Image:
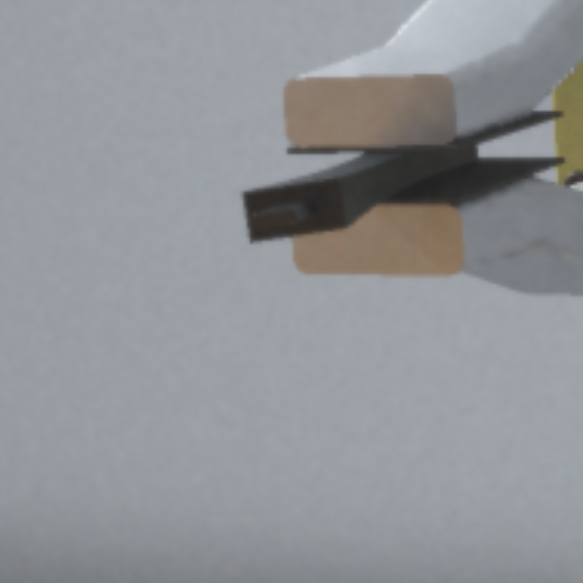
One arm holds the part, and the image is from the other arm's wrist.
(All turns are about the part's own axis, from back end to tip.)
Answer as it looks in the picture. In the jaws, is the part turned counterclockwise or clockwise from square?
Counterclockwise
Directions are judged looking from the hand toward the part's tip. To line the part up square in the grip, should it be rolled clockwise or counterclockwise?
Counterclockwise
